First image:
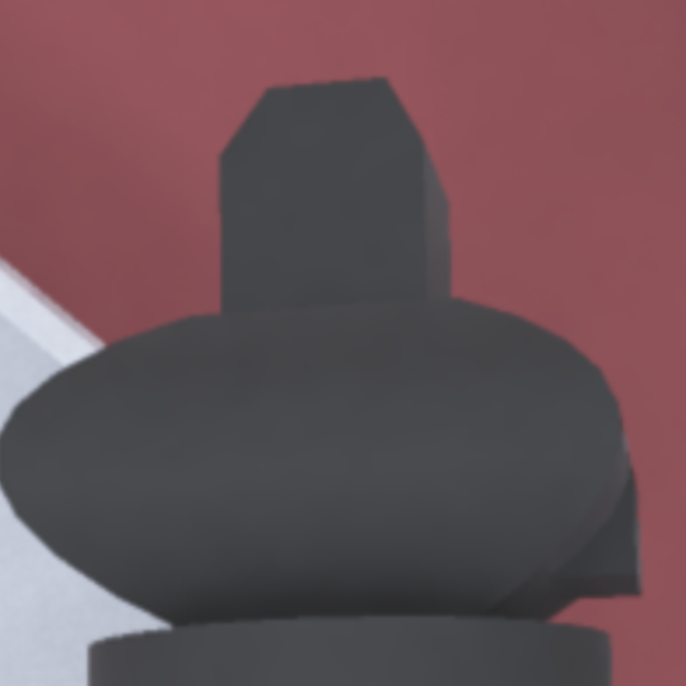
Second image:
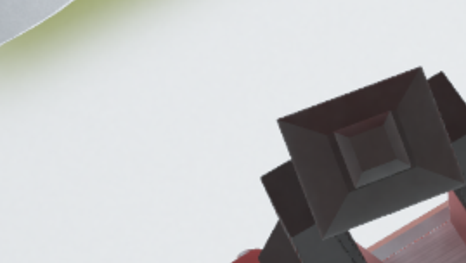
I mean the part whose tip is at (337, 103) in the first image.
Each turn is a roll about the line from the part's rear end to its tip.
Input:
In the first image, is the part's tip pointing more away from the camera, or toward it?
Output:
Away

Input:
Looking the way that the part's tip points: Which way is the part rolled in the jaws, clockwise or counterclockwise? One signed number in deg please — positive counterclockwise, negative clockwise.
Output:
10

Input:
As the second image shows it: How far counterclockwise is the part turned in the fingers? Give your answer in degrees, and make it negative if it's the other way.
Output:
-10
